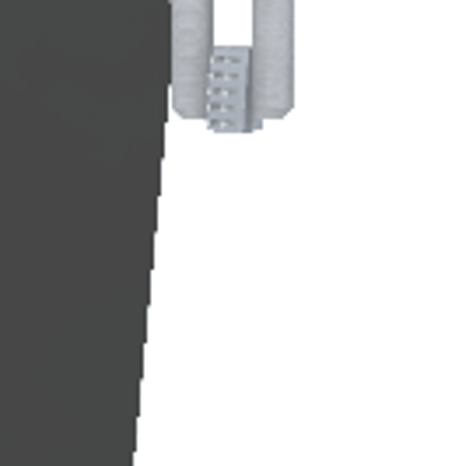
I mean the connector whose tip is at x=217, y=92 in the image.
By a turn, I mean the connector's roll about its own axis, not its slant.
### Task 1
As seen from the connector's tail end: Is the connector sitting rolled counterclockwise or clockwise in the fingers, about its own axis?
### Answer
counterclockwise
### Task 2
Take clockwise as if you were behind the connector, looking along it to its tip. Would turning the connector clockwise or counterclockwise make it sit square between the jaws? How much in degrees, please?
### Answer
clockwise, 5°
